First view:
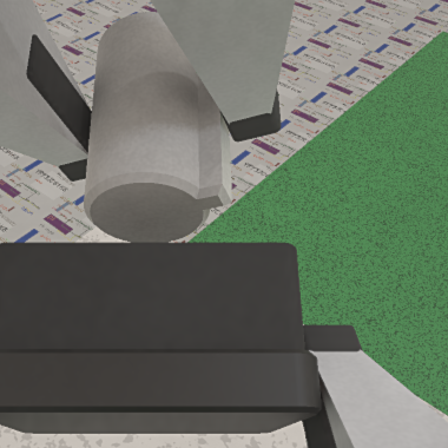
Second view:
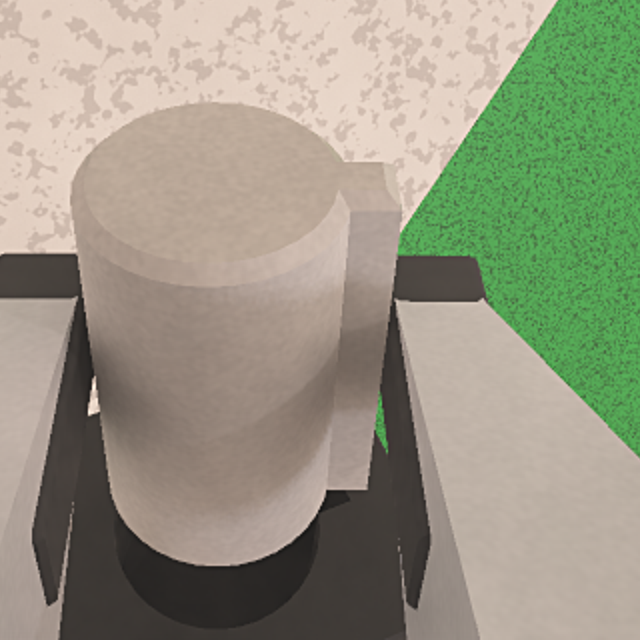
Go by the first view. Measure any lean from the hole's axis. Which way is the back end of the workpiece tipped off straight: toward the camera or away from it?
The back end is tipped away from the camera.
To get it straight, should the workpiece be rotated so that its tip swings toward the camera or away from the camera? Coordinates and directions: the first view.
Away from the camera
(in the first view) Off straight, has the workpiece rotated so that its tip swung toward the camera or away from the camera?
Toward the camera
